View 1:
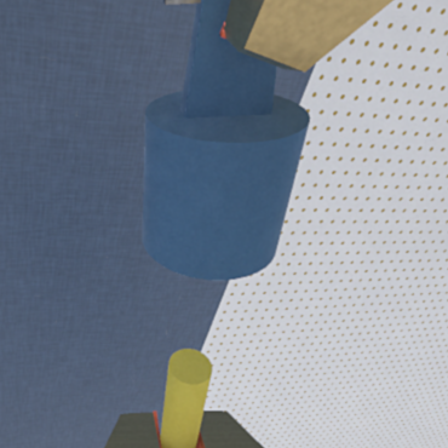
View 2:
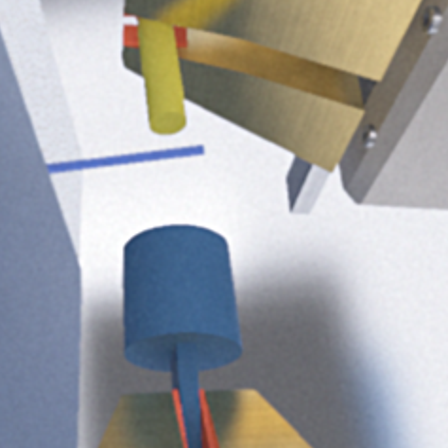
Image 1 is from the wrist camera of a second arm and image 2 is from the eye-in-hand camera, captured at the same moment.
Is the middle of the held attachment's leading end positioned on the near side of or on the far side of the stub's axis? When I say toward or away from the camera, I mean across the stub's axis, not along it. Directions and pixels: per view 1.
far side

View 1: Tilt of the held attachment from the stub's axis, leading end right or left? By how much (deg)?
1 deg right

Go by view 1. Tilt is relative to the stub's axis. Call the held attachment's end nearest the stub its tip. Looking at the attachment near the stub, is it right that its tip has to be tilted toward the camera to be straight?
No

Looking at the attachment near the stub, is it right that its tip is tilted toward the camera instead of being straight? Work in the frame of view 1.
Yes

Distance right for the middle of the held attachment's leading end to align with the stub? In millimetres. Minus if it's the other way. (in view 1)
1

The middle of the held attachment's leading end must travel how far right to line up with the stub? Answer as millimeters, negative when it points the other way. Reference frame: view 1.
1

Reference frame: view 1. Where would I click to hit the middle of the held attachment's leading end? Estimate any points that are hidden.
[207, 240]

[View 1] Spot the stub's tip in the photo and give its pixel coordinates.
[190, 365]

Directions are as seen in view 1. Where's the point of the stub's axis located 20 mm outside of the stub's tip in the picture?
[204, 281]

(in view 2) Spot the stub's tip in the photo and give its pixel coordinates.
[167, 124]

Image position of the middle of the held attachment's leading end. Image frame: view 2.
[174, 248]

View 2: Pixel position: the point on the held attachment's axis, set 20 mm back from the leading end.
[183, 368]

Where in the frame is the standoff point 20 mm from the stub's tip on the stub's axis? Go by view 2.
[180, 215]

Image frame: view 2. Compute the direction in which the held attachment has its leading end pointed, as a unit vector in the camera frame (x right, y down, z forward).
[0.02, -0.81, 0.59]

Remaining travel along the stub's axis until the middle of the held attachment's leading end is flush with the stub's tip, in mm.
26 mm

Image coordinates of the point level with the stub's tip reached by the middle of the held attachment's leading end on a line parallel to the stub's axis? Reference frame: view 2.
[159, 124]

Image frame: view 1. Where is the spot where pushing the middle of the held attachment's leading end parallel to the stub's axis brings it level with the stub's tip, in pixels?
[188, 358]

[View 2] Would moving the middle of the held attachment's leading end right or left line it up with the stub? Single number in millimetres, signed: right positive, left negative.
2

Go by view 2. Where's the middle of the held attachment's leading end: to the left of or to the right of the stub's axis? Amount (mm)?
2 mm left
